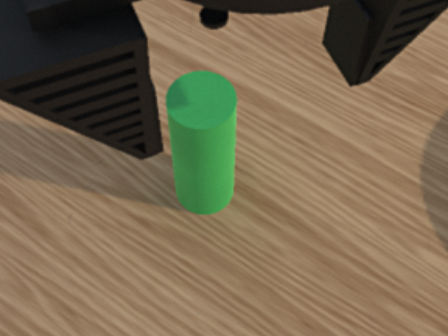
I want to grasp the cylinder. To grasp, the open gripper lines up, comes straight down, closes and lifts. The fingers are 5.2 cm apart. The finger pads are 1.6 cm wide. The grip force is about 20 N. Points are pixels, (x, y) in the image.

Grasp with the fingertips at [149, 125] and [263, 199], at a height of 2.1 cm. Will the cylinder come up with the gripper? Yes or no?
Yes
